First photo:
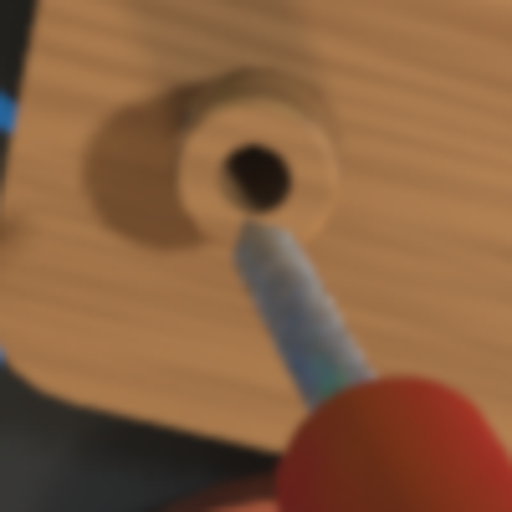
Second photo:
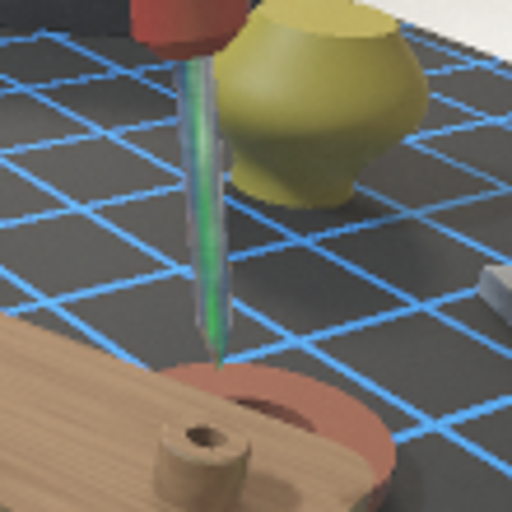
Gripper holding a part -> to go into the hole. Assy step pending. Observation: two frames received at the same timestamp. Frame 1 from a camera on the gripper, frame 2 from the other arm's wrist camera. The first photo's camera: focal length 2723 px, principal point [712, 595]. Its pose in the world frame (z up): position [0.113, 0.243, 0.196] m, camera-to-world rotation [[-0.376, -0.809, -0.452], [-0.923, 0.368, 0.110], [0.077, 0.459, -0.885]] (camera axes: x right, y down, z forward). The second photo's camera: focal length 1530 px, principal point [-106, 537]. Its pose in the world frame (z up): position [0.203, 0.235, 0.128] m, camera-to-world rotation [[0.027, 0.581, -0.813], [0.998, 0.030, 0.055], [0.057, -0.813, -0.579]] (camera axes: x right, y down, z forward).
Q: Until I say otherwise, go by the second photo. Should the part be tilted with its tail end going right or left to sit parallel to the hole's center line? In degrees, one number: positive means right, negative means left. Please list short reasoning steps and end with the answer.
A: Tip at [218, 370]
30 mm back along its center line: [193, 59]
If it were straight, that would be at [281, 64]
The difference has a component of 88.2 px left
At about 11.64 px/mm, that's 88.2 / 11.64 = 7.6 mm
Its tail end leans asin(7.6 / 30) = 15° that way, so its tip points right
=> +15

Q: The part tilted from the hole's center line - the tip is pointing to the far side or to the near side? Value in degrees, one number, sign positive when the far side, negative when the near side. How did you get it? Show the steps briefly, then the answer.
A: If it were straight, the part would be seen about 62° from end-on
It's seen about 66° from end-on
Its tail end leans 66 - 62 = 4° to the far side, so its tip points to the near side
=> -4

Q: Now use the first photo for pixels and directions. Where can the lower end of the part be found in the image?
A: [247, 222]

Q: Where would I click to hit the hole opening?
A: [254, 179]

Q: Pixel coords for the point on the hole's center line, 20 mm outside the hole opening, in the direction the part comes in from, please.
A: [225, 310]

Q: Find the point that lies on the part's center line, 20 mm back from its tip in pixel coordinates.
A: [327, 368]

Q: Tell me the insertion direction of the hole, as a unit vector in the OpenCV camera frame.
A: [-0.08, -0.46, 0.89]

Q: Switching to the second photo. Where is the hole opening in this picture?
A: [207, 437]

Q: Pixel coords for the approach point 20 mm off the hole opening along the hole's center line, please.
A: [244, 253]

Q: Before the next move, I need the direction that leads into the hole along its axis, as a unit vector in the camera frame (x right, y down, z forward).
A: [-0.06, 0.81, 0.58]

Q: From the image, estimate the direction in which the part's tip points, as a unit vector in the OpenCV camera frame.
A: [0.18, 0.86, 0.48]

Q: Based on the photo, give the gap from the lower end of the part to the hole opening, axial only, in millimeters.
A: 7.7 mm

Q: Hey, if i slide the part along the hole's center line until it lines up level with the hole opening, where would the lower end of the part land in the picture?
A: [205, 437]

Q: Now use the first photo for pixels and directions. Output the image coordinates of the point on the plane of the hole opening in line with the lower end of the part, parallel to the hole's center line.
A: [257, 176]
